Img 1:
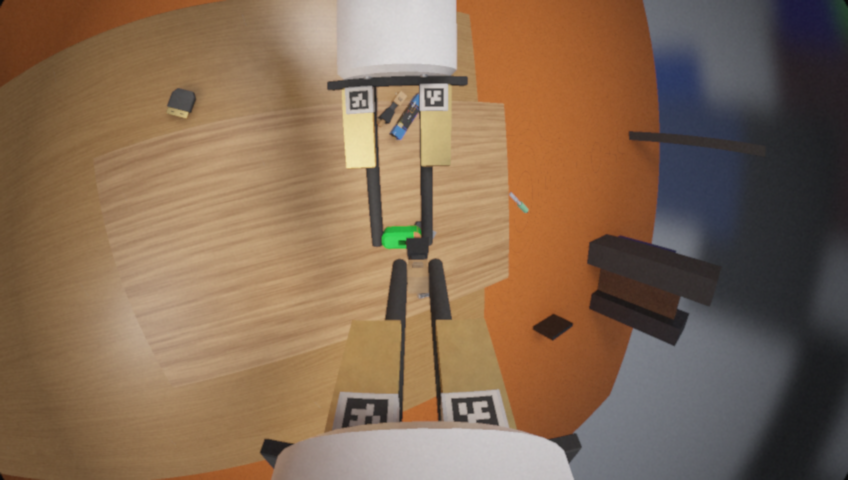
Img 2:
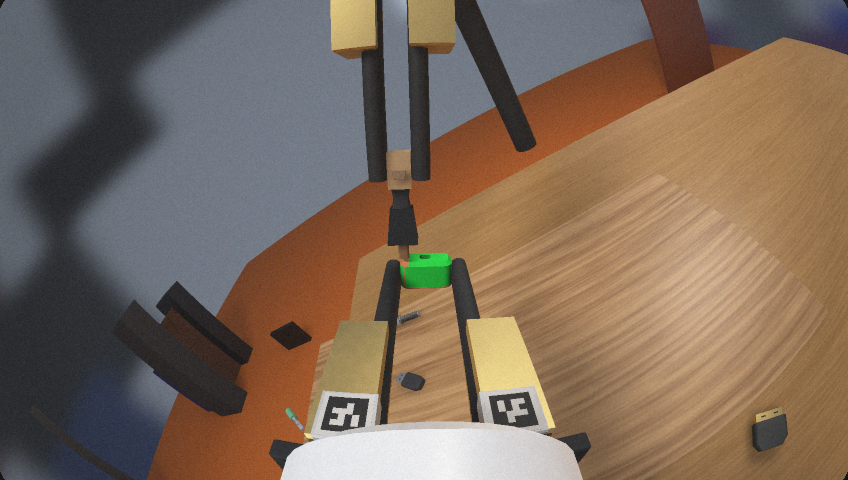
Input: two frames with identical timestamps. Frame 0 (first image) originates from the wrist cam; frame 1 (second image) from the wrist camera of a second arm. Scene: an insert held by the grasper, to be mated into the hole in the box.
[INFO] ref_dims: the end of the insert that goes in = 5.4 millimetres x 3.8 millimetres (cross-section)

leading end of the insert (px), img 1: (417, 238)
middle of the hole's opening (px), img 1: (401, 242)
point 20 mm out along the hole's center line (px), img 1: (400, 255)
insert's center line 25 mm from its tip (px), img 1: (417, 257)
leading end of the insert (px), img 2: (404, 257)
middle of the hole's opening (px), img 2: (425, 256)
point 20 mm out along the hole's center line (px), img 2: (424, 222)
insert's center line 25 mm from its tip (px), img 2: (401, 211)
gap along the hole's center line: 2 mm
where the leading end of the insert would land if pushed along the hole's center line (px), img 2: (404, 260)
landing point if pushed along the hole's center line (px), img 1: (417, 237)
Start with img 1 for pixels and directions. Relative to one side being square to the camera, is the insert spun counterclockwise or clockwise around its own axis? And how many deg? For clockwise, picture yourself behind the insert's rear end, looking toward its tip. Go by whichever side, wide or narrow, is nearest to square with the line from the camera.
Can't tell exactly from this view: somewhere between 22 degrees clockwise and 12 degrees counterclockwise. I'd look again from closer, or from another side.
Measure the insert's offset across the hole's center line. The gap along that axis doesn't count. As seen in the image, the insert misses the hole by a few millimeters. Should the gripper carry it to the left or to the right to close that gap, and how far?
To the left, 11 mm
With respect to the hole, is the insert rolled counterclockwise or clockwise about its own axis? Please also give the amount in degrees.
Unclear from this view: somewhere between 19 degrees clockwise and 15 degrees counterclockwise. I'd look again from closer, or from another side.
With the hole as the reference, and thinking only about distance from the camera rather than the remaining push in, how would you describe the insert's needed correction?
Further from the camera
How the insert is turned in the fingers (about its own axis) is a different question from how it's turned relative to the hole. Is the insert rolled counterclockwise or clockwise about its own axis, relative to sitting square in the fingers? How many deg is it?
Can't tell exactly from this view: probably between 23 degrees clockwise and 11 degrees counterclockwise. I'd look again from closer, or from another side.
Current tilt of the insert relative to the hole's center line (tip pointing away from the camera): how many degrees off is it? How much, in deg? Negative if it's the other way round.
-4
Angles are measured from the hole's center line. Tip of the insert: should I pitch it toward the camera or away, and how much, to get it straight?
Away, 4°
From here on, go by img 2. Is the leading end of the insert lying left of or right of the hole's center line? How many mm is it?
left, 11 mm
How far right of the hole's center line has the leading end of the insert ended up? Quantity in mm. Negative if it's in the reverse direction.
-11
